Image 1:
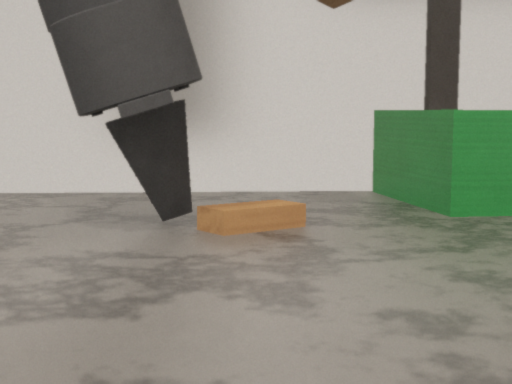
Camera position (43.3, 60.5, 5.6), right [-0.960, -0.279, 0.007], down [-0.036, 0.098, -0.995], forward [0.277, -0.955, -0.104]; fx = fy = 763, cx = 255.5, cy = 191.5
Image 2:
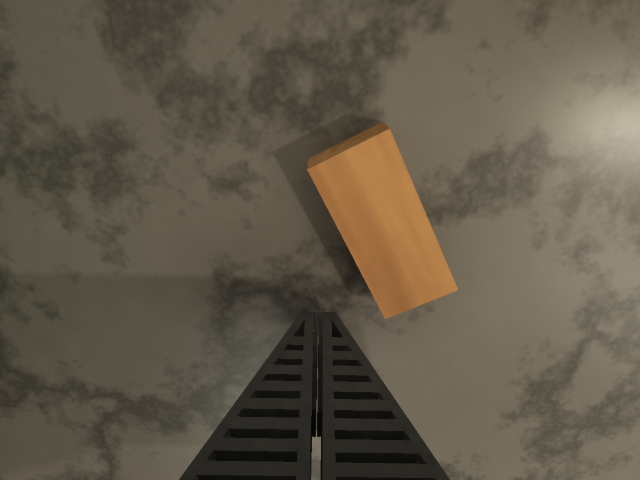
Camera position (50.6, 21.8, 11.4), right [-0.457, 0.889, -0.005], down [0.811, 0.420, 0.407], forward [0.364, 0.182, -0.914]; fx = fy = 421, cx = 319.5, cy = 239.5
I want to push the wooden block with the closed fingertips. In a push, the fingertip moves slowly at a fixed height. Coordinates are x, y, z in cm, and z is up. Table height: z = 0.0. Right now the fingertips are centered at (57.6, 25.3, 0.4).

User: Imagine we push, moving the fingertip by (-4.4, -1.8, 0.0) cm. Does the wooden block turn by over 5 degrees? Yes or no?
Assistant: Yes

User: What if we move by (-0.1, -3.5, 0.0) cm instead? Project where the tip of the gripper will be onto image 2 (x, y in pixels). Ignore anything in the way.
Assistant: (214, 278)

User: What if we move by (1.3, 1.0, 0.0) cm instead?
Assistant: (326, 367)

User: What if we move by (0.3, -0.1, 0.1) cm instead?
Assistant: (310, 335)
